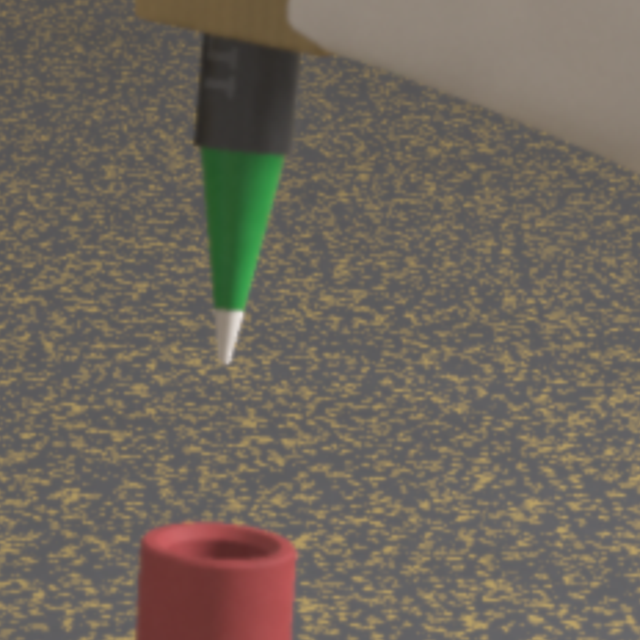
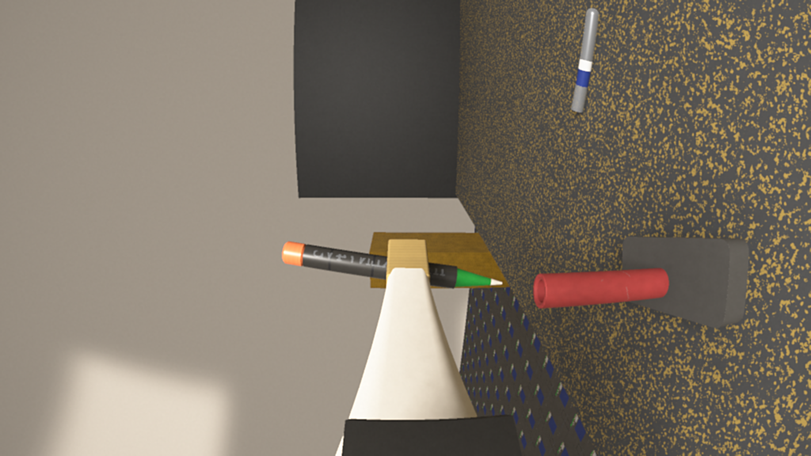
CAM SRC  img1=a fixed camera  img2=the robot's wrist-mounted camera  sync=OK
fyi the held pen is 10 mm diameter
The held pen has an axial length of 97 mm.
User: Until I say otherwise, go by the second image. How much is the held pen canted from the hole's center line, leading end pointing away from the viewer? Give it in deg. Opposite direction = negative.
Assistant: 2

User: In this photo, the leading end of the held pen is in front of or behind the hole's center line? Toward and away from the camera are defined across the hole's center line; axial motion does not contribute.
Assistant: behind

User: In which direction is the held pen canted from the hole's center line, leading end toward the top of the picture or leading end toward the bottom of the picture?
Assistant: down

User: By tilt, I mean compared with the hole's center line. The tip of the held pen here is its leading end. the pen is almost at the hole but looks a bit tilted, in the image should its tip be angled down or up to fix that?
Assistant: its tip should be angled up.

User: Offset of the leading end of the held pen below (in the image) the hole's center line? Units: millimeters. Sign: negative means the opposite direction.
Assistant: -4.1
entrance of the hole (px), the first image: (218, 542)
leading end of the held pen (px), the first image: (224, 362)
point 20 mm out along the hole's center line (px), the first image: (230, 351)
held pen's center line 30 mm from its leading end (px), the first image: (250, 65)
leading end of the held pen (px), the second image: (501, 283)
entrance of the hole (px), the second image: (539, 291)
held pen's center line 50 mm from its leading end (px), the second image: (389, 268)
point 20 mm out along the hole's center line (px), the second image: (497, 292)
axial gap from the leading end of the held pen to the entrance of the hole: 17.8 mm
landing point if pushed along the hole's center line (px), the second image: (538, 282)
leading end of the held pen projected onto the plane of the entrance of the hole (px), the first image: (213, 531)

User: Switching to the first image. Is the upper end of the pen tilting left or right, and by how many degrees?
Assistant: Right, 2 degrees
